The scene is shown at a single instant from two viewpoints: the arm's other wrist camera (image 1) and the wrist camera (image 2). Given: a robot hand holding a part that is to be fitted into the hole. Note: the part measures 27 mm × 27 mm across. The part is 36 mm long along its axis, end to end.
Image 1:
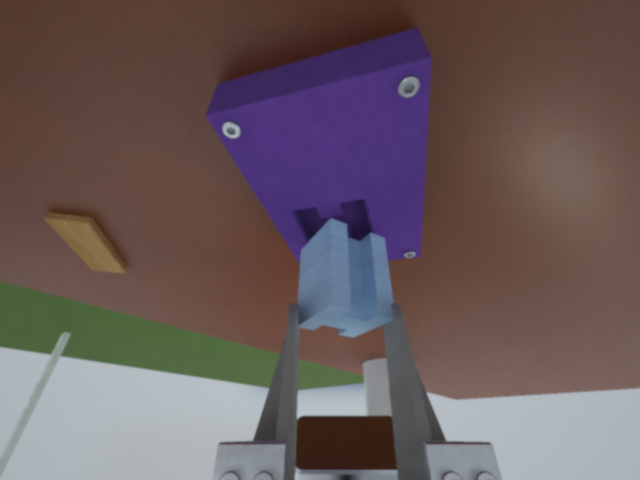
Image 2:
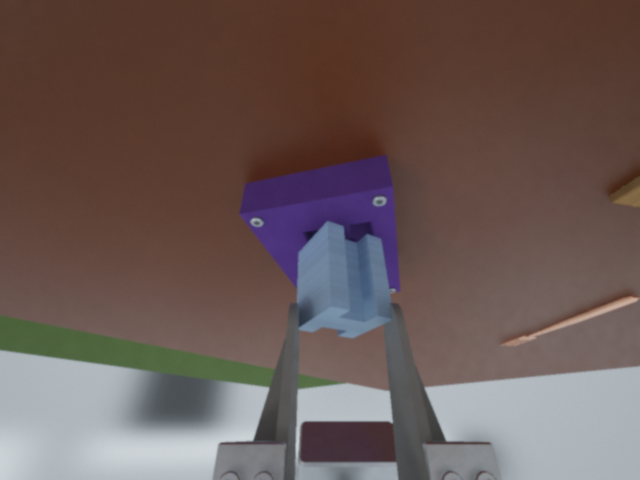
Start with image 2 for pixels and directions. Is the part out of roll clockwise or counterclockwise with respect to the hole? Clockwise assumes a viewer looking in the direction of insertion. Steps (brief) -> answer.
Across its leading end, its midline runs from [311, 238] to [362, 253]
Matched to the hole, that would run from [309, 250] to [368, 241]
So it's rolled about 43° clockwise
Answer: Clockwise
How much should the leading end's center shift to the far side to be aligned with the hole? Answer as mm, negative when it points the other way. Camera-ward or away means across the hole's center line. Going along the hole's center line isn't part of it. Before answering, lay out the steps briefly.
Image 2: leading end at [338, 246], hole at [343, 245]
Image 1: leading end at [341, 244], hole at [335, 227]
Let g be the gap along the axis, d the offset away from image 2's camera, and s the offset to the right in image 2
s ≈ -2.2 mm
In image 2 it looks 0.1 mm out along the axis: 0.84 g + 0.54 d + 0.01 s = 0.1
In image 1 it looks 7.4 mm out along the axis: 0.8 g - 0.6 d + 0.02 s = 7.4
Solving: g = 4.4 mm, d = -6.6 mm
Answer: 6.6
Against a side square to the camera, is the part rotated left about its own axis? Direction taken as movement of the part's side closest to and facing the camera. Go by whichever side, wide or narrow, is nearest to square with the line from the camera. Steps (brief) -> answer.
Across its leading end, its midline runs from [311, 238] to [362, 253]
Square to the camera, that would run from [308, 247] to [368, 244]
So it's rolled about 34° right
Answer: No
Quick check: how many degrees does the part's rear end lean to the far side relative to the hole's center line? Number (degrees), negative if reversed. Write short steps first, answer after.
If it were straight, the part would be seen about 57° from end-on
It's seen about 57° from end-on
Its rear end leans 57 - 57 = 0°
Answer: 0
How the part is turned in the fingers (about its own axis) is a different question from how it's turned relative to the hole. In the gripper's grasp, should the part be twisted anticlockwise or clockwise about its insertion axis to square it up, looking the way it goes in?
Anticlockwise
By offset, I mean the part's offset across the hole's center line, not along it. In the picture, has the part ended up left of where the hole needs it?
Yes
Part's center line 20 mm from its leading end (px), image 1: [342, 285]
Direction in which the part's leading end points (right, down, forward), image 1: [0.01, -0.83, 0.56]
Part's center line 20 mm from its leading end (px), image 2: [340, 286]
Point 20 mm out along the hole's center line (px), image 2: [345, 283]
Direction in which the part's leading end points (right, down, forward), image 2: [-0.01, -0.82, 0.57]
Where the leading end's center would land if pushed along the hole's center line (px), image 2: [338, 238]
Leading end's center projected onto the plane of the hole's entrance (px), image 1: [341, 236]
